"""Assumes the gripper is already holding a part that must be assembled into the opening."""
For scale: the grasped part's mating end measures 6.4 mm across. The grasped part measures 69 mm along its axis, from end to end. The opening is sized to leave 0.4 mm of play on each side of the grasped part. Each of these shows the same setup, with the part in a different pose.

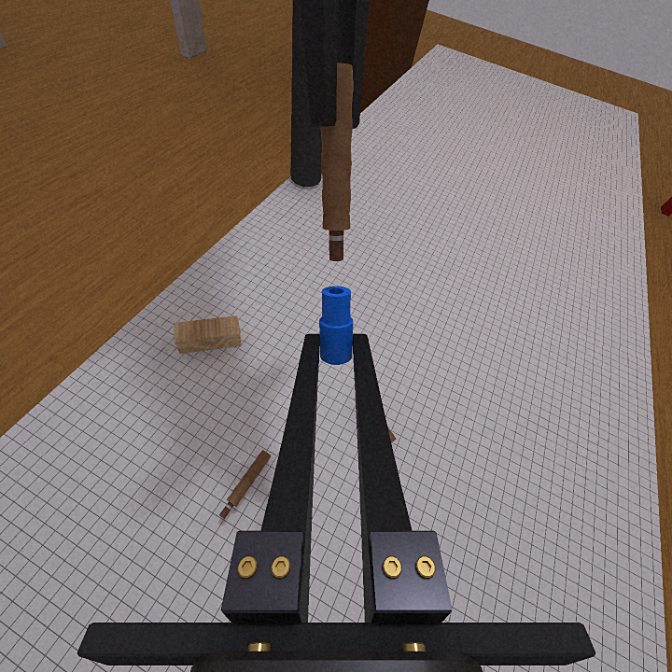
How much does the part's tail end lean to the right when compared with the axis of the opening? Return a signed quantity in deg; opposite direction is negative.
0

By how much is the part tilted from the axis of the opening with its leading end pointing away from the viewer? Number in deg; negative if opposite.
0

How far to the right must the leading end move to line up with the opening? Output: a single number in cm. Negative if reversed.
0.00

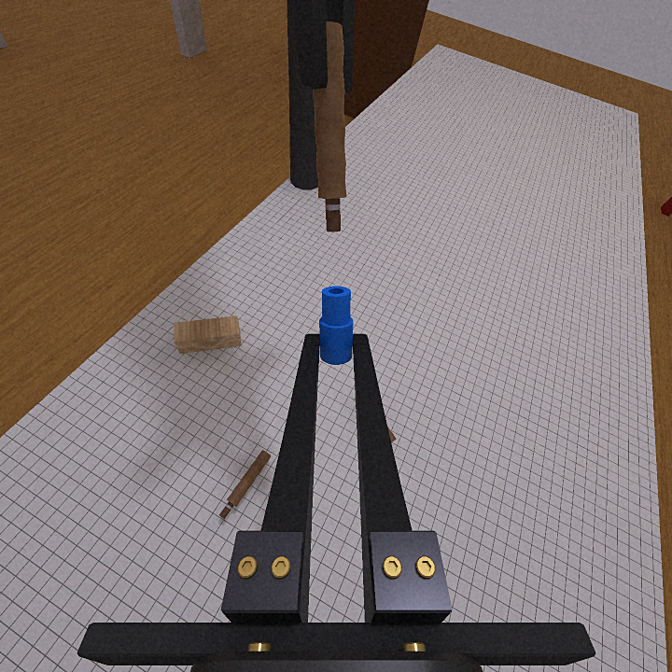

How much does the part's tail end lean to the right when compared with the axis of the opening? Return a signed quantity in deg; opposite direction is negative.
-2

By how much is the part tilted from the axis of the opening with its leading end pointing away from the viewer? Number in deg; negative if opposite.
-2

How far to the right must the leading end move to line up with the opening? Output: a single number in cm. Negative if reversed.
0.12

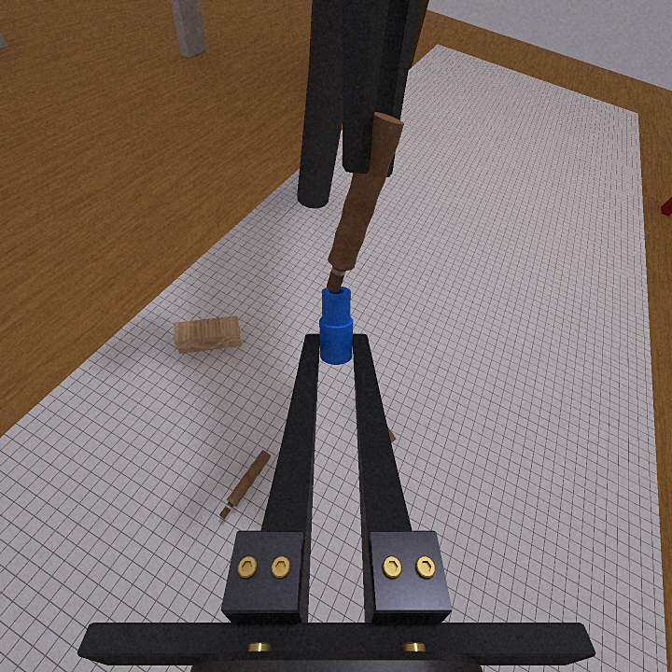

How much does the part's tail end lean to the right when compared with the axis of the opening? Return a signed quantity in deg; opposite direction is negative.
15

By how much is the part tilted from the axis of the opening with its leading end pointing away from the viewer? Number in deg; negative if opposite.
14

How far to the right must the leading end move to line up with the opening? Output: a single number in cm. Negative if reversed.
0.15

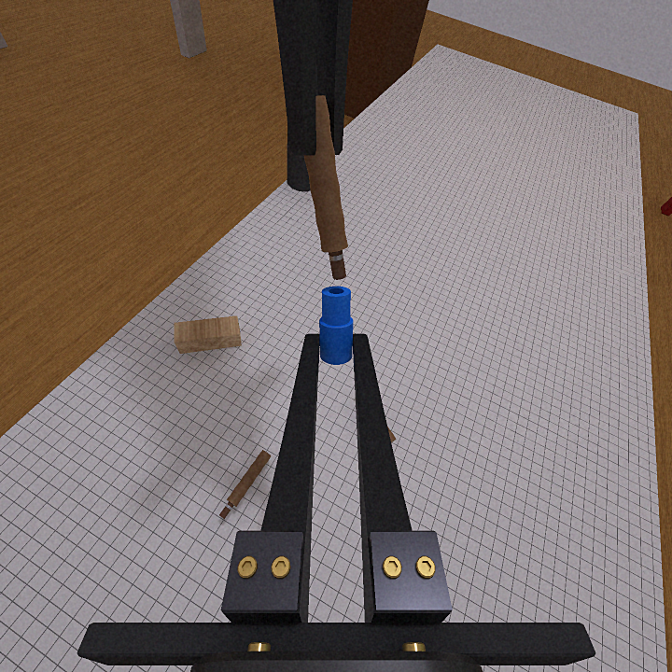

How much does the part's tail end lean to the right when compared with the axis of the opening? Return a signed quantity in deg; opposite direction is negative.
-9

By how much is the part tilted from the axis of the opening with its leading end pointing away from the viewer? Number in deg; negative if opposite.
1

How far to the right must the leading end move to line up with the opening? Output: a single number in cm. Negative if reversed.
-0.15

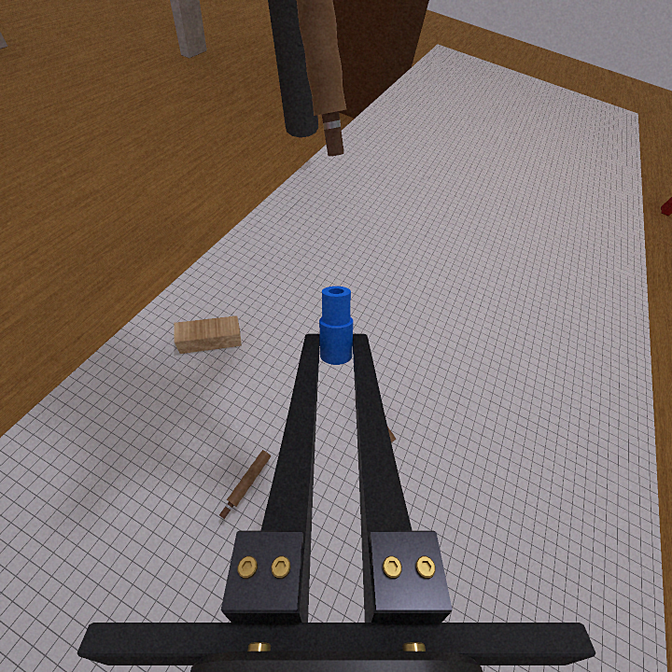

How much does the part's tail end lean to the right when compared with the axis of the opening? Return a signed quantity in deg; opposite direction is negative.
-9

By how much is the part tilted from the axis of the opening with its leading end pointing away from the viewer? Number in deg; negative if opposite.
5

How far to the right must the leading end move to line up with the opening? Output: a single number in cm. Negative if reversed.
0.02

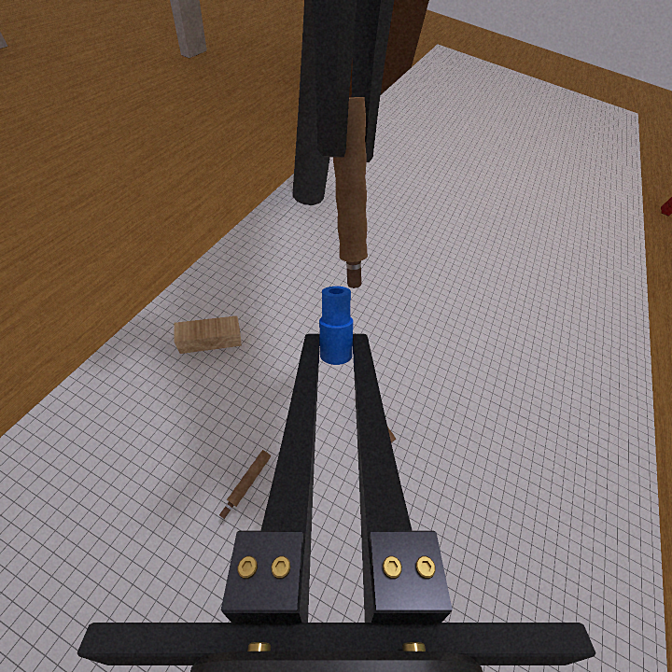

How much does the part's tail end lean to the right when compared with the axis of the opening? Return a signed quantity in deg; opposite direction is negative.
-4

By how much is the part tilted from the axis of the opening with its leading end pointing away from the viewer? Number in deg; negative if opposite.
8

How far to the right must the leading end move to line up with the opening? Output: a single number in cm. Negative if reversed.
-0.83

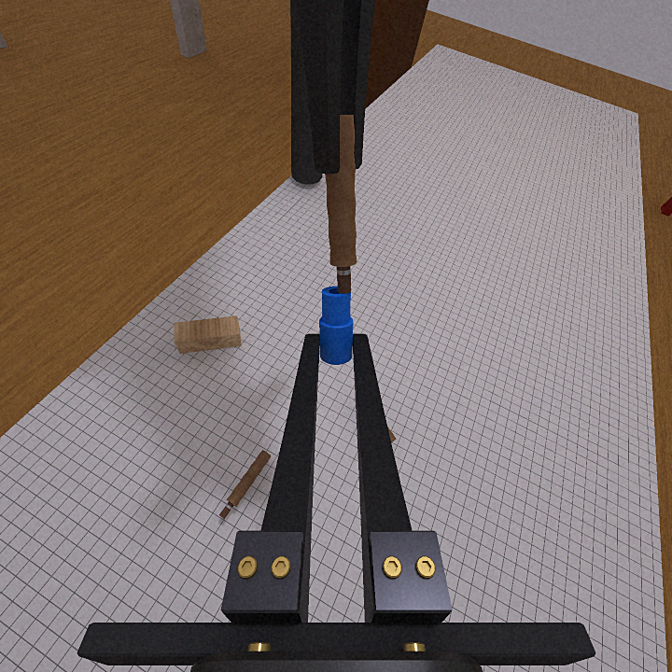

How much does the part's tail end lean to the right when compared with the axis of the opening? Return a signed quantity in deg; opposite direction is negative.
-3

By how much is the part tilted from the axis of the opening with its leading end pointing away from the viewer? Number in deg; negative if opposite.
1

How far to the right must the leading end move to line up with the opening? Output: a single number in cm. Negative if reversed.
-0.38

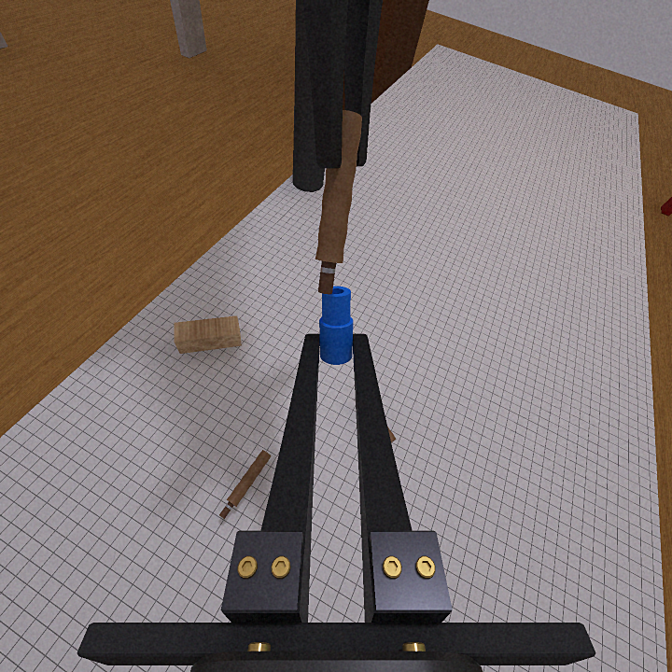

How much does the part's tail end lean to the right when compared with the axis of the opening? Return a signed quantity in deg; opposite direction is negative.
8

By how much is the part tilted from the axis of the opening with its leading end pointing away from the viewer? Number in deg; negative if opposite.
-13

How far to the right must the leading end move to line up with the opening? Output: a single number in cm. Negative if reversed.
0.51
